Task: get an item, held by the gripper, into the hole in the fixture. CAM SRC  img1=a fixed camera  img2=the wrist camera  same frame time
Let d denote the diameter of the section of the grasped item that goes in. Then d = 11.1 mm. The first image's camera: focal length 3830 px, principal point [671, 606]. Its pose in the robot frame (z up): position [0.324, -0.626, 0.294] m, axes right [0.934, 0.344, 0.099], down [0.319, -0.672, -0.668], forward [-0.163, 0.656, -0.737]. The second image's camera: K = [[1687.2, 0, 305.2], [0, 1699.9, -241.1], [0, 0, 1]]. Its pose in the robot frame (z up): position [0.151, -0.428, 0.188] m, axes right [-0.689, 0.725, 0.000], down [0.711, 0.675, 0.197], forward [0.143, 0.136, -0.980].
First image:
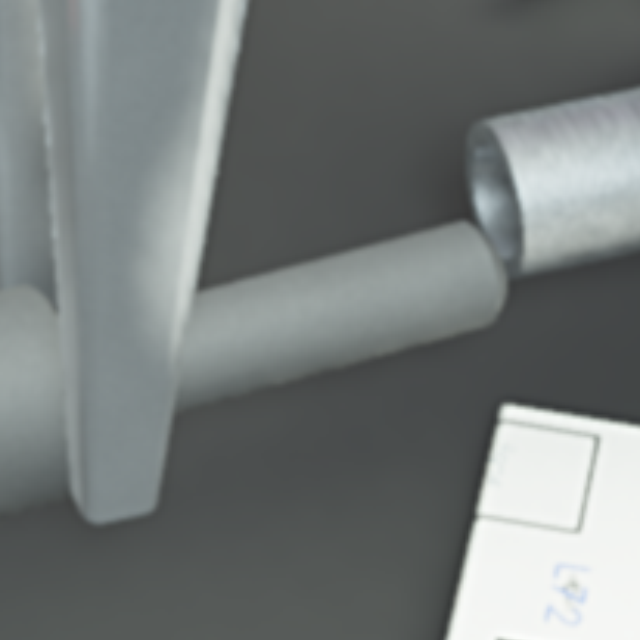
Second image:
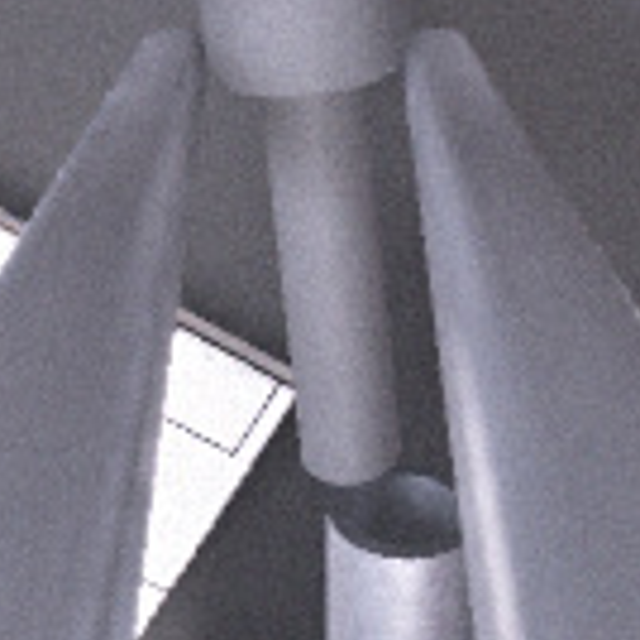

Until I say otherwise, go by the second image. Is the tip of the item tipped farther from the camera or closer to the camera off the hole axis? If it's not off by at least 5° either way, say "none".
none

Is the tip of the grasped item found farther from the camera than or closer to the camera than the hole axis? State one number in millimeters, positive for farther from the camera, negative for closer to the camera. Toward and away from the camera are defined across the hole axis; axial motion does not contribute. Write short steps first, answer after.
The second image: tip at [352, 465], hole at [404, 508]
The first image: tip at [489, 269], hole at [494, 200]
Let g be the gap along the axis, d the offset away from the second image's camera, and s the offset to the right in the second image
s ≈ -5.7 mm
In the second image it looks 4.2 mm out along the axis: 0.82 g + 0.57 d + 0.01 s = 4.2
In the first image it looks 6.8 mm across the axis (down is positive): 0.68 d - 0.74 s = 6.8
Solving: g = 2.6 mm, d = 3.8 mm
So: 3.8

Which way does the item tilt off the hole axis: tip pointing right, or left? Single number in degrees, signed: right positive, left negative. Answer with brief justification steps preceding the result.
Tip at [352, 465]
50 mm back along its center line: [307, 44]
If it were straight, that would be at [355, 35]
The difference has a component of 47.1 px left
At about 9.53 px/mm, that's 47.1 / 9.53 = 4.9 mm
Its tail end leans asin(4.9 / 50) = 6° that way, so its tip points right
So: 6
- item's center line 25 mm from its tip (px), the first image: [272, 329]
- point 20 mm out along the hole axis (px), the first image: [314, 239]
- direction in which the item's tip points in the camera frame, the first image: [0.87, -0.28, 0.42]
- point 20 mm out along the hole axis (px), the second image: [406, 340]
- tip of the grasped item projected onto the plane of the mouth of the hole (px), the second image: [352, 485]
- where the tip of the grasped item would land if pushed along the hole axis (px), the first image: [511, 264]
